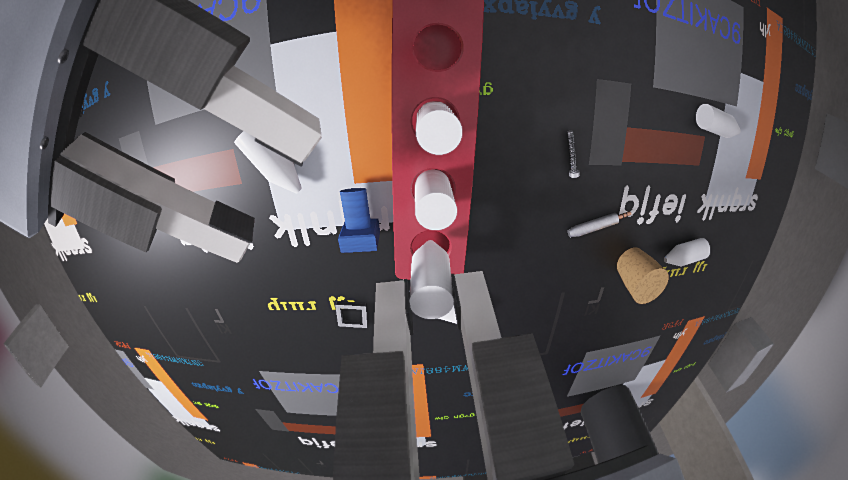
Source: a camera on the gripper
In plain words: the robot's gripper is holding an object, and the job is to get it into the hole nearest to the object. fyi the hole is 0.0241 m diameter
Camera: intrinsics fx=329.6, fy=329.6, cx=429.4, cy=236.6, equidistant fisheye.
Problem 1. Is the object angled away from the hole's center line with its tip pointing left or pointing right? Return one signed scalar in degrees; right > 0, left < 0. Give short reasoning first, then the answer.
Tip at (430, 243)
50 mm back along its center line: (431, 299)
If it were straight, that would be at (435, 300)
The difference has a component of 3.8 px left
At about 2.17 px/mm, that's 3.8 / 2.17 = 1.8 mm
Its tail end leans asin(1.8 / 50) = 2° that way, so its tip points right
Final answer: 2
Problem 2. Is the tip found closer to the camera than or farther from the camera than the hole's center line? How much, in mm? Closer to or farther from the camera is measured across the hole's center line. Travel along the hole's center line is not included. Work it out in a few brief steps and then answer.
Tip at (430, 243), hole at (431, 248)
Gap along the axis ≈ 8.4 mm
Pushed straight in, it lands at (429, 236)
Its miss has a component of 11.6 px closer to the camera
Scale that way ≈ 1.39 px/mm
Offset = 11.6 / 1.39 = 8.3 mm
Final answer: 8.3 mm closer
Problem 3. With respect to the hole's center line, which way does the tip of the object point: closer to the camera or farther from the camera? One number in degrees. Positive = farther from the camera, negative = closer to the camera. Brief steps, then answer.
Tip at (430, 243)
50 mm back along its center line: (431, 299)
If it were straight, that would be at (435, 300)
The difference has a component of 1.1 px closer to the camera
At about 1.61 px/mm, that's 1.1 / 1.61 = 0.7 mm
Its tail end leans asin(0.7 / 50) = 1° that way, so its tip points farther from the camera
Final answer: 1
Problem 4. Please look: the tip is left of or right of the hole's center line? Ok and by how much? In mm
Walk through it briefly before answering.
Tip at (430, 243), hole at (431, 248)
Gap along the axis ≈ 8.4 mm
Pushed straight in, it lands at (429, 236)
Its miss has a component of 0.3 px left
Scale that way ≈ 1.63 px/mm
Offset = 0.3 / 1.63 = 0.2 mm
Final answer: 0.2 mm left
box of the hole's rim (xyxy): [411, 231, 450, 263]
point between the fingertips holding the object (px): (430, 288)
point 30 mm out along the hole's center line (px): (433, 277)
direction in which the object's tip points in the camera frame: [-0.01, -0.50, 0.87]
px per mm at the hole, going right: 1.6
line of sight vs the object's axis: 31°
